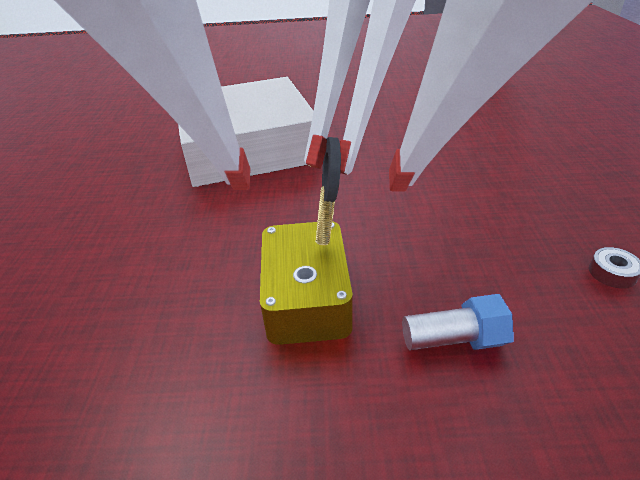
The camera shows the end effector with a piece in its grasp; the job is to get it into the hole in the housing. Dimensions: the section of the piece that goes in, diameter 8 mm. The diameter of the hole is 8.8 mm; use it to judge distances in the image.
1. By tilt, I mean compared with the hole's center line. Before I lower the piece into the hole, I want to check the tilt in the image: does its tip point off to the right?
No
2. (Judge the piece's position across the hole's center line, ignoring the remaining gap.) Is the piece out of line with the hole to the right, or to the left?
right
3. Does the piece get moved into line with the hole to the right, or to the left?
left
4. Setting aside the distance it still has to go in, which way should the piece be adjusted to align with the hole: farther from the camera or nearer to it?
Nearer
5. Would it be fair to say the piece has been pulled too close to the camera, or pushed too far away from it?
pushed
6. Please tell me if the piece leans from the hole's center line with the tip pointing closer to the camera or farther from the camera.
Closer
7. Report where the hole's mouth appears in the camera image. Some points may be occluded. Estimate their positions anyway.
[305, 273]
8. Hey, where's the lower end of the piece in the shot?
[322, 241]
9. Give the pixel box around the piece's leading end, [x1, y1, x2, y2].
[315, 238, 329, 245]
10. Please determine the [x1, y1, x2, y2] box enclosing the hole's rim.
[296, 267, 313, 279]
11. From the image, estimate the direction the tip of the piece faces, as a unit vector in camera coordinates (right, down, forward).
[-0.09, 0.83, 0.55]
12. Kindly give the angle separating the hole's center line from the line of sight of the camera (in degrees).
47 deg
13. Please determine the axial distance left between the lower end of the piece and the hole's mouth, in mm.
3.4 mm
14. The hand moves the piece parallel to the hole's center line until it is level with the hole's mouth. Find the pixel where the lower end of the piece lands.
[322, 246]
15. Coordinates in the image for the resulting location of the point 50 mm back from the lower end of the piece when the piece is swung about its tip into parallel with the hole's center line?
[318, 161]
